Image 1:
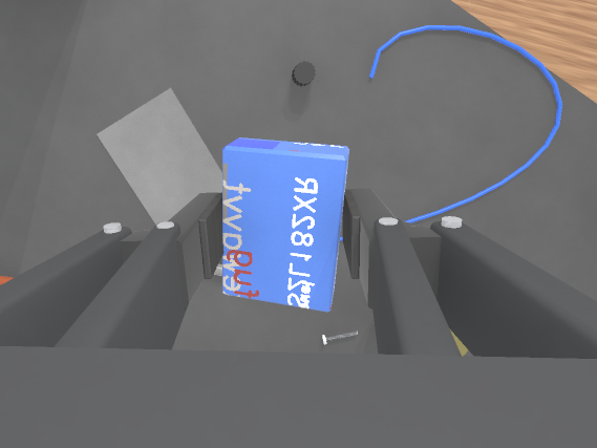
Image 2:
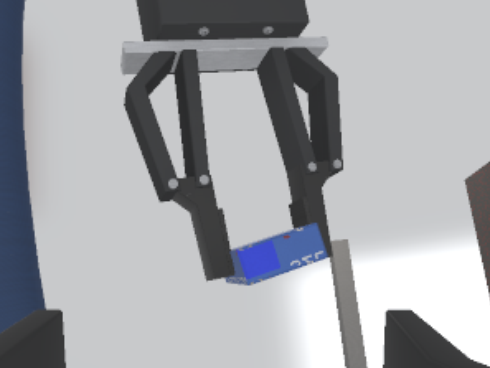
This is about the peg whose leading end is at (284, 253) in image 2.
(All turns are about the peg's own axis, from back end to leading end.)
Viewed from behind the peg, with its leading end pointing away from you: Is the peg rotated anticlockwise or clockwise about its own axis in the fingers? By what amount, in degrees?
clockwise, 8°
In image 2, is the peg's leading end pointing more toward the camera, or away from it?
toward
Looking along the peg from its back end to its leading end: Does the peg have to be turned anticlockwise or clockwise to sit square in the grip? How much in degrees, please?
anticlockwise, 8°
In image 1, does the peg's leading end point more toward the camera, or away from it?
away
